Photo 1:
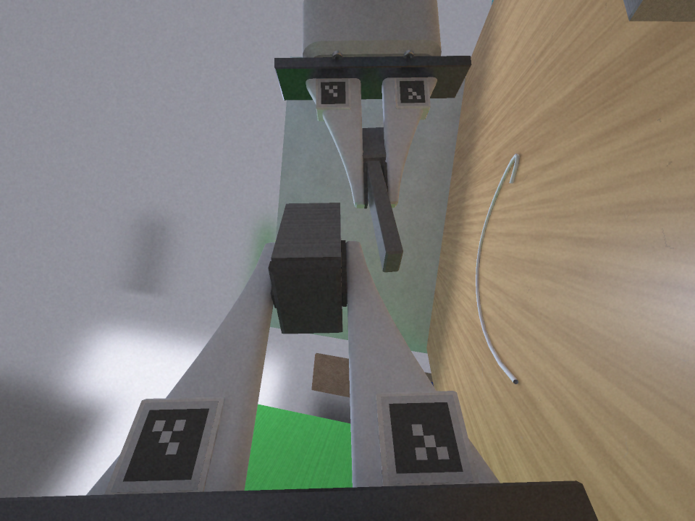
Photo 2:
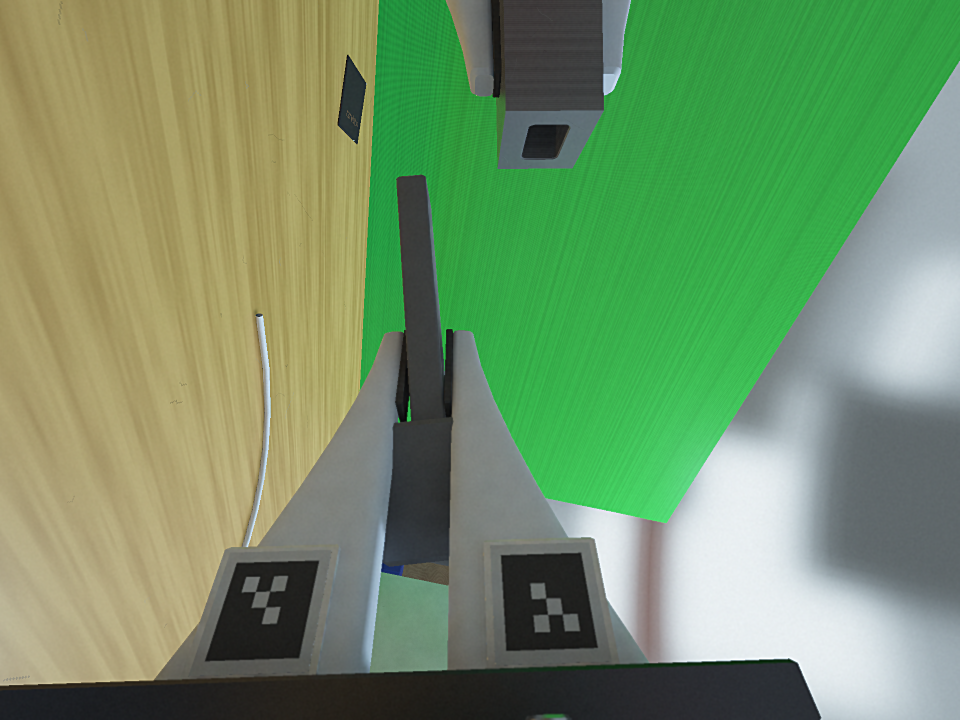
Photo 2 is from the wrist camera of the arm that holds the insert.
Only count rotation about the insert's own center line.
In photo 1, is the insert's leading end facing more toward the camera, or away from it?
Toward
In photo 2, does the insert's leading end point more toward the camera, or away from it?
Away
